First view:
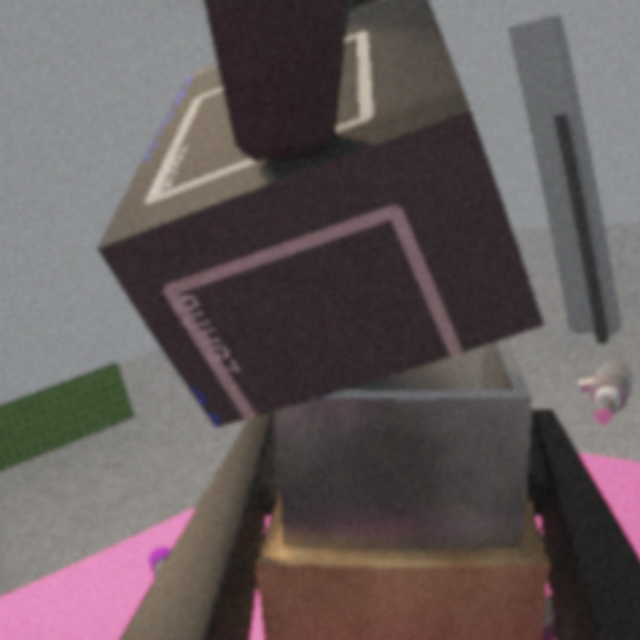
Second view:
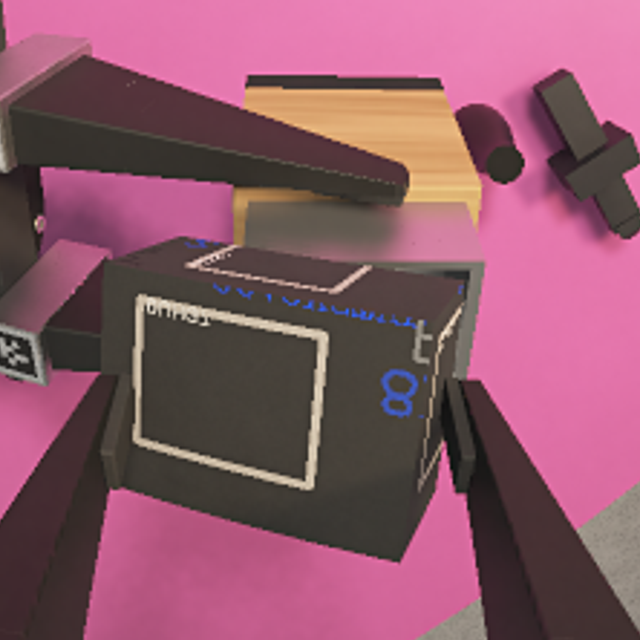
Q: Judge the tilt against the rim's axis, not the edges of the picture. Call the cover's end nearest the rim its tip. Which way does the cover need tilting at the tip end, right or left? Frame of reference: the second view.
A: Left
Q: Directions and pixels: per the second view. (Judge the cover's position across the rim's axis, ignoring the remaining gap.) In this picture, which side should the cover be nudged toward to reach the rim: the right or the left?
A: It should be nudged toward the right.
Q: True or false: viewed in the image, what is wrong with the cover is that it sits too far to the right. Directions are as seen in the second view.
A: False
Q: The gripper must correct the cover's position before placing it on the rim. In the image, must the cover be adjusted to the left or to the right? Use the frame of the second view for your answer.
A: To the right
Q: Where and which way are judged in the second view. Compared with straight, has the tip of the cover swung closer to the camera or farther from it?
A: farther
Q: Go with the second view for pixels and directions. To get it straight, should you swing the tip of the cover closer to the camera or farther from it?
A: closer
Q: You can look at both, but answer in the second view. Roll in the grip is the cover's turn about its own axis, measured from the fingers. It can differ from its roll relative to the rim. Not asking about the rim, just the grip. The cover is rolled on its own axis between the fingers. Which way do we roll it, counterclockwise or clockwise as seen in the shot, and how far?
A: Counterclockwise, 4.0°
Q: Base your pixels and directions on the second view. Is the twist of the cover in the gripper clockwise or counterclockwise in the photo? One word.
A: clockwise
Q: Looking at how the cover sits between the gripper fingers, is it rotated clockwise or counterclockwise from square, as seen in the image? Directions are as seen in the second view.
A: Clockwise
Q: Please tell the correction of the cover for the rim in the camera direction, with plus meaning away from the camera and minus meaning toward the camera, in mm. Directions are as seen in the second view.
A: +5.6 mm
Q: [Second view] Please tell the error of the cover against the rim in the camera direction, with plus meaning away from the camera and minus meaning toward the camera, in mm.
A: -5.6 mm
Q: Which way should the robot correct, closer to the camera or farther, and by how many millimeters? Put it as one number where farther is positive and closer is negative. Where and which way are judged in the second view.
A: +5.6 mm
